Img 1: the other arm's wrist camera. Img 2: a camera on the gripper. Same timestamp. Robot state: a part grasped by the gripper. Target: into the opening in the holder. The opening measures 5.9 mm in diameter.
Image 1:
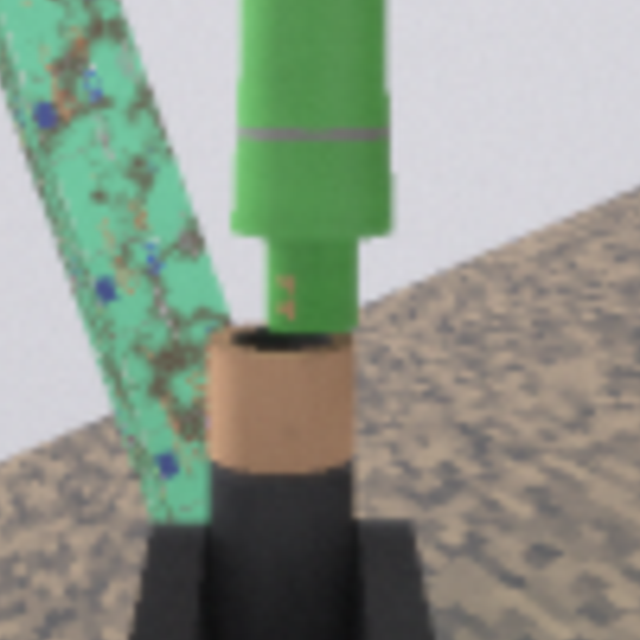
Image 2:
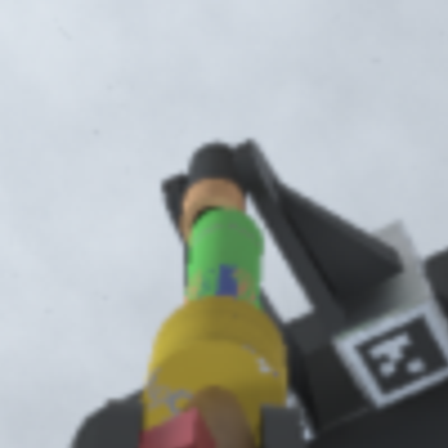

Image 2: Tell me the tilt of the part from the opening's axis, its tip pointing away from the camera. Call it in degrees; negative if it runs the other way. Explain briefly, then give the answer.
Tip at (228, 228)
50 mm back along its center line: (213, 416)
If it were straight, that would be at (223, 441)
The difference has a component of 24.3 px toward the camera
At about 9.57 px/mm, that's 24.3 / 9.57 = 2.5 mm
Its back end leans asin(2.5 / 50) = 3° that way, so its tip points away from the camera
Answer: +3
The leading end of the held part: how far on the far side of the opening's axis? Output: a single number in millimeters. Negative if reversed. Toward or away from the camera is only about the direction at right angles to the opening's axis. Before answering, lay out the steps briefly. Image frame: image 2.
Image 2: tip at (228, 228), opening at (213, 226)
Image 1: tip at (312, 326), opening at (281, 338)
Let g be the gap along the axis, d the offset away from image 2's camera, and s the offset to the right in image 2
s ≈ 2.1 mm
In image 2 it looks 0.2 mm out along the axis: 0.39 g + 0.92 d - 0.02 s = 0.2
In image 1 it looks 0.7 mm out along the axis: 0.97 g - 0.21 d - 0.12 s = 0.7
Solving: g = 1.0 mm, d = -0.1 mm
Answer: -0.1
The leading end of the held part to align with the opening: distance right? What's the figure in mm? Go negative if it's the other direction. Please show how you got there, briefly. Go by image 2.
Tip at (228, 228), opening at (213, 226)
Gap along the axis ≈ 0.9 mm
Pushed straight in, it lands at (228, 226)
Its miss has a component of 14.7 px right
Scale that way ≈ 7.15 px/mm
Offset = 14.7 / 7.15 = 2.1 mm
Answer: -2.1
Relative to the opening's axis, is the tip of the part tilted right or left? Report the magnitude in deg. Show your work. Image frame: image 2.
Tip at (228, 228)
50 mm back along its center line: (213, 416)
If it were straight, that would be at (223, 441)
The difference has a component of 11.0 px left
At about 10.6 px/mm, that's 11.0 / 10.6 = 1.0 mm
Its back end leans asin(1.0 / 50) = 1° that way, so its tip points right
Answer: right, 1°
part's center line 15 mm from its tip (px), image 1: (313, 76)
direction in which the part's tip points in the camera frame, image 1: [0.00, 1.00, -0.06]
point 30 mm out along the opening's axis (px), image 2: (208, 332)
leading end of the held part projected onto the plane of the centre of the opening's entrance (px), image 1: (312, 341)
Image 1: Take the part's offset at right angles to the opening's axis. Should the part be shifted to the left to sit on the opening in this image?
Yes
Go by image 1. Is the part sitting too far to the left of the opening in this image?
No
